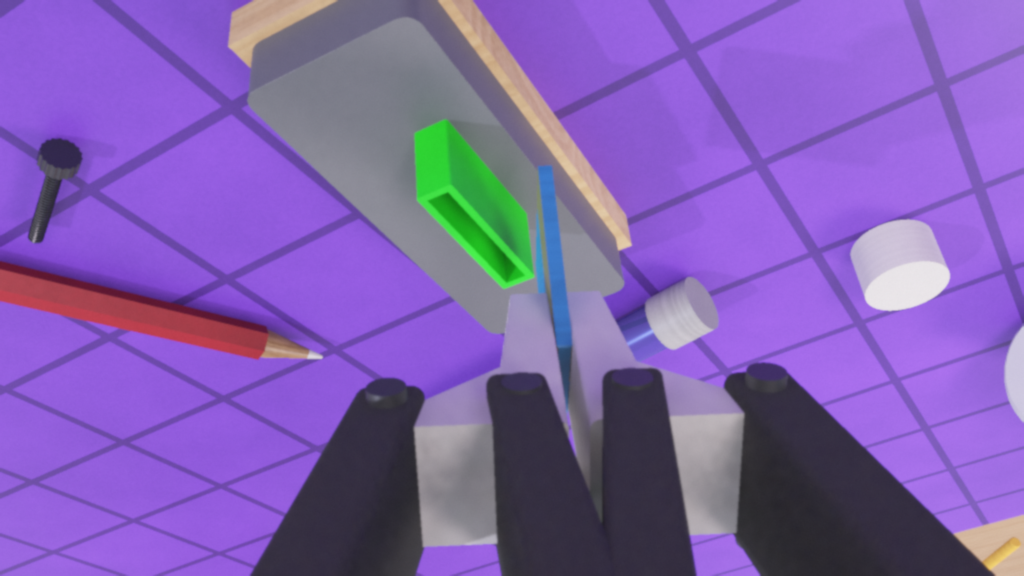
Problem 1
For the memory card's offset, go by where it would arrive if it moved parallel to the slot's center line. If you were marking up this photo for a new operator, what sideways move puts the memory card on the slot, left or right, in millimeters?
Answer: Left, 10.5 mm
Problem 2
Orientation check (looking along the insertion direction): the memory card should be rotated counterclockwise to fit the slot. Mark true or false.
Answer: True
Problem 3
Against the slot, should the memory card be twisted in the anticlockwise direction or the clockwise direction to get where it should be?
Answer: anticlockwise
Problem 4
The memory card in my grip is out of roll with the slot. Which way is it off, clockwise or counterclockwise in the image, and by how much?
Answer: Clockwise, by 28°.
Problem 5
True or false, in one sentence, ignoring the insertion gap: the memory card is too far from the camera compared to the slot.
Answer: False, it is not too far from the camera.
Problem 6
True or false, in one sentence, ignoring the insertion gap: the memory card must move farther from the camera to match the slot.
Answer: True, it must move farther from the camera.
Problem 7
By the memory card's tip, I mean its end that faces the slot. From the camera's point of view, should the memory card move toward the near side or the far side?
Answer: Toward the far side.
